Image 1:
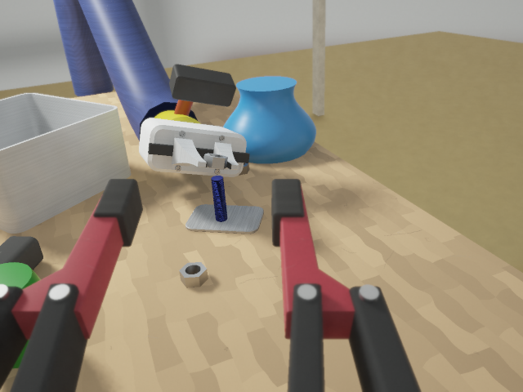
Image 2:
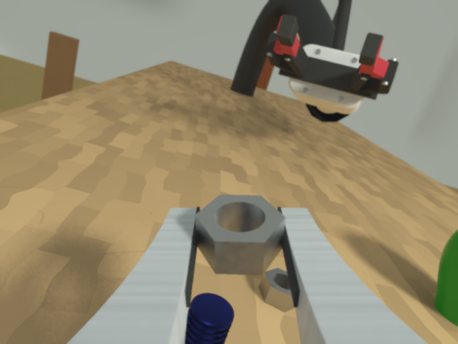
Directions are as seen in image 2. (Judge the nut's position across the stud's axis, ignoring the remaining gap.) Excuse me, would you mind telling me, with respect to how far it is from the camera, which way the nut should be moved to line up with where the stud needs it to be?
Nearer the camera

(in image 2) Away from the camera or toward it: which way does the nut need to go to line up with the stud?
toward

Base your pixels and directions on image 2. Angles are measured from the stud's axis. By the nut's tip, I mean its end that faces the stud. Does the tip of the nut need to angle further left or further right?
Further left

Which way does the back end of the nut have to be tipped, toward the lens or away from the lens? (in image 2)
Away from the lens

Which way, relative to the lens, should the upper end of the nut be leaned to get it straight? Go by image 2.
Away from the lens

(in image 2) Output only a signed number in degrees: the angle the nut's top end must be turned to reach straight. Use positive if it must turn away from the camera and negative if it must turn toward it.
13

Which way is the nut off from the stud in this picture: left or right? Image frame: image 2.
right

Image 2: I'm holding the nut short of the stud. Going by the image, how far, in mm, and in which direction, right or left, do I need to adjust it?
1.0 mm, left

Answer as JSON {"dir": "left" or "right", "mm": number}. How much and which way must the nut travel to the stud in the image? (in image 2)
{"dir": "left", "mm": 1.0}
